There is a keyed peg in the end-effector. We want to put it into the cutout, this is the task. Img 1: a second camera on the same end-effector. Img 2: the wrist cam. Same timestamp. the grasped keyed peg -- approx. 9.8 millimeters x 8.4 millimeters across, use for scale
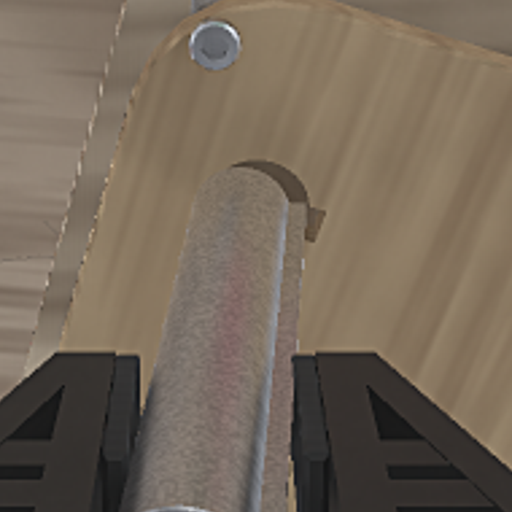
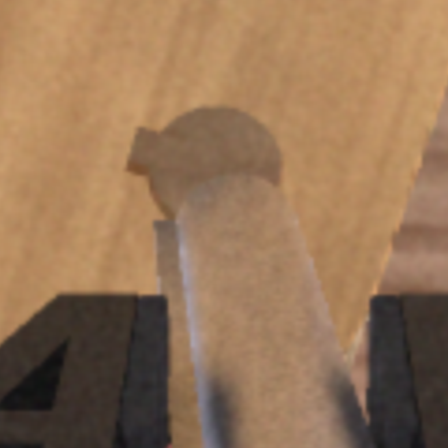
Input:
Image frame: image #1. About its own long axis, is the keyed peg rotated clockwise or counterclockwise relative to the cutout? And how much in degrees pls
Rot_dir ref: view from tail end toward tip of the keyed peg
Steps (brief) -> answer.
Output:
Across its tip, its midline runs from (184, 209) to (297, 213)
Matched to the cutout, that would run from (187, 194) to (294, 229)
So it's rolled about 17° counterclockwise
So: counterclockwise, 17°
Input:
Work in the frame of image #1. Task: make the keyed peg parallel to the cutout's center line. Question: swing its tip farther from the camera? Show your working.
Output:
If it were straight, the keyed peg would be seen about 26° from end-on
It's seen about 25° from end-on
Its tail end leans 26 - 25 = 1° closer to the camera, so its tip points farther from the camera
So: no
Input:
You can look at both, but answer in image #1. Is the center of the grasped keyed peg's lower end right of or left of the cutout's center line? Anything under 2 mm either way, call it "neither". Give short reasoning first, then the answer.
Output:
Tip at (241, 211), cutout at (256, 208)
Gap along the axis ≈ 6.1 mm
Pushed straight in, it lands at (241, 181)
Its miss has a component of 15.1 px left
Scale that way ≈ 11.04 px/mm
Offset = 15.1 / 11.04 = 1.4 mm
So: neither
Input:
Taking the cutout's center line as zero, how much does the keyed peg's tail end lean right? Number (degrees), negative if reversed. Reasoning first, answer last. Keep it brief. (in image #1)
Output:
Tip at (241, 211)
30 mm back along its center line: (211, 395)
If it were straight, that would be at (236, 406)
The difference has a component of 25.2 px left
At about 14.76 px/mm, that's 25.2 / 14.76 = 1.7 mm
Its tail end leans asin(1.7 / 30) = 3° that way, so its tip points right
So: -3
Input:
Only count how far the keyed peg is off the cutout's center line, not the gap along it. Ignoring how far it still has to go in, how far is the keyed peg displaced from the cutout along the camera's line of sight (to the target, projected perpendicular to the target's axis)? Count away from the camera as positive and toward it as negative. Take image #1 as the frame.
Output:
-2.7 mm
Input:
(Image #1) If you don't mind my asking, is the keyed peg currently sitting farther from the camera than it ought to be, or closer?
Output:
closer
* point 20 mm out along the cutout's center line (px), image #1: (256, 320)
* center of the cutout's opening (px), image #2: (215, 173)
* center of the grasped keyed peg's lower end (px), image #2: (236, 233)
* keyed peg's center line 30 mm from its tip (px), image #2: (274, 404)
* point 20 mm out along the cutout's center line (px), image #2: (215, 252)
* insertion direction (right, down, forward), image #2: [-0.03, -0.30, 0.95]
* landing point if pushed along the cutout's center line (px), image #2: (235, 209)
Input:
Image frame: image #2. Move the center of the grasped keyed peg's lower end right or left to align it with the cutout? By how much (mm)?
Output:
left, 1.4 mm
